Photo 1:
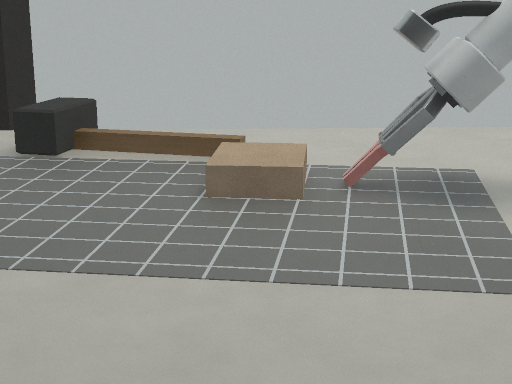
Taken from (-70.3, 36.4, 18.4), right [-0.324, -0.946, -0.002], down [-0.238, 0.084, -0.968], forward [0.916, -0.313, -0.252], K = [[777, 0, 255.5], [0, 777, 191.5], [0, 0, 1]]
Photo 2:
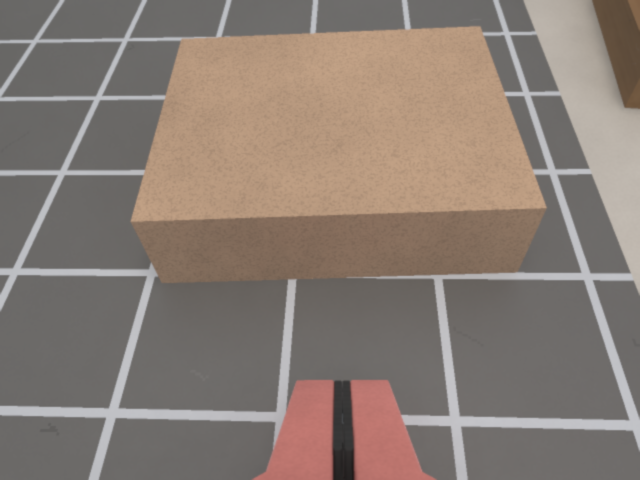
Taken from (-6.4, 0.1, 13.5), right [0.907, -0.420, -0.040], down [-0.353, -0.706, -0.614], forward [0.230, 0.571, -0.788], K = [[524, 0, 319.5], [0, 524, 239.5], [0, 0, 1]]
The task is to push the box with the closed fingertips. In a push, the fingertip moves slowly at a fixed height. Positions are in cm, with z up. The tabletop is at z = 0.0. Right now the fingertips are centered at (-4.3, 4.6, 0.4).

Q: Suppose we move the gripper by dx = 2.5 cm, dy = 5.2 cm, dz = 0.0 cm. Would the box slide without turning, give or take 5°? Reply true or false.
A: true
